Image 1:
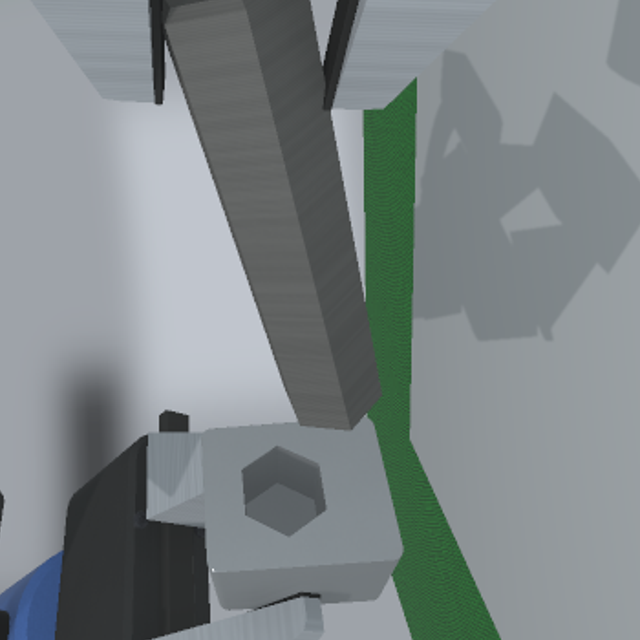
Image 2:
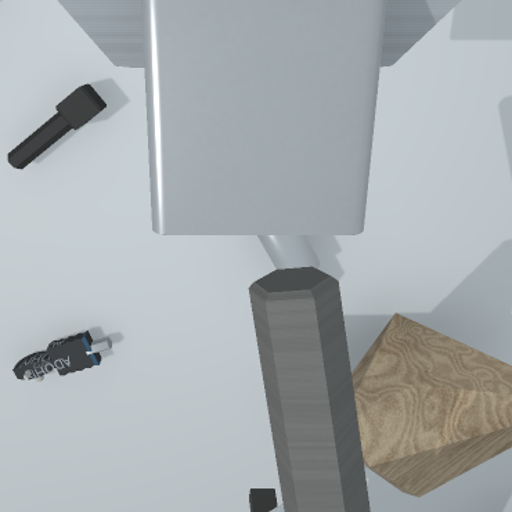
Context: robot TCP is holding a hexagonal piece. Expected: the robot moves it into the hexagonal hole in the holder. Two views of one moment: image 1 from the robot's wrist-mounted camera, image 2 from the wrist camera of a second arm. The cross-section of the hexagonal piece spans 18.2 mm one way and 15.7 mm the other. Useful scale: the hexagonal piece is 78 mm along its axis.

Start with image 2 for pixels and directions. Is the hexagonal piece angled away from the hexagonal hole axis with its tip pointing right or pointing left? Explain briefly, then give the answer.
Tip at [291, 278]
30 mm back along its center line: [312, 417]
If it were straight, that would be at [285, 399]
The difference has a component of 26.0 px right
At about 4.75 px/mm, that's 26.0 / 4.75 = 5.5 mm
Its rear end leans asin(5.5 / 30) = 11° that way, so its tip points left
Answer: left

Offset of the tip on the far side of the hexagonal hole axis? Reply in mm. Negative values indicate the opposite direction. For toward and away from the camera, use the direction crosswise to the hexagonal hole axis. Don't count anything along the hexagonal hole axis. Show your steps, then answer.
Image 2: tip at [291, 278], hexagonal hole at [252, 194]
Image 1: tip at [332, 395], hexagonal hole at [283, 489]
Let g be the gap along the axis, d the offset away from image 2's camera, and s the offset to the right in image 2
s ≈ 7.6 mm
In image 2 it looks 16.7 mm out along the axis: 0.94 g - 0.33 d + 0.02 s = 16.7
In image 1 it looks 8.7 mm across the axis (right is positive): 0.96 d - 0.27 s = 8.7
Solving: g = 21.5 mm, d = 11.2 mm
Answer: 11.2

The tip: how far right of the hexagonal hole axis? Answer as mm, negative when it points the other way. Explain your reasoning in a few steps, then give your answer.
Tip at [291, 278], hexagonal hole at [252, 194]
Gap along the axis ≈ 21.6 mm
Pushed straight in, it lands at [296, 176]
Its miss has a component of 43.5 px right
Scale that way ≈ 5.7 px/mm
Offset = 43.5 / 5.7 = 7.6 mm
Answer: 7.6

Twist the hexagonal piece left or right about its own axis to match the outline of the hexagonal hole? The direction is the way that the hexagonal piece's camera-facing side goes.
right

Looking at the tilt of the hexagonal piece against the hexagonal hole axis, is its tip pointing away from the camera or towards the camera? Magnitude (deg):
away, 10°

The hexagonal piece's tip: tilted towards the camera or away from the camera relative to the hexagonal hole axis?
away
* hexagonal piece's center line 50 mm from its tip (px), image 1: [275, 180]
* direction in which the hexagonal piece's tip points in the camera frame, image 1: [0.29, 0.73, 0.62]
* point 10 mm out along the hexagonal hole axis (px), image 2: [251, 249]
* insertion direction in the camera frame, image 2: [0.00, -0.95, -0.31]
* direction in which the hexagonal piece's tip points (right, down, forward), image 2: [-0.16, -0.98, -0.11]
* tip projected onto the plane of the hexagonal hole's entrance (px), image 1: [325, 443]

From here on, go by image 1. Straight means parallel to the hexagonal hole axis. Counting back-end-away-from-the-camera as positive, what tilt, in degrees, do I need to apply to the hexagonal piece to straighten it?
-6 degrees

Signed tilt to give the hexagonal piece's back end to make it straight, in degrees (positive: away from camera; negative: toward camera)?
-6°
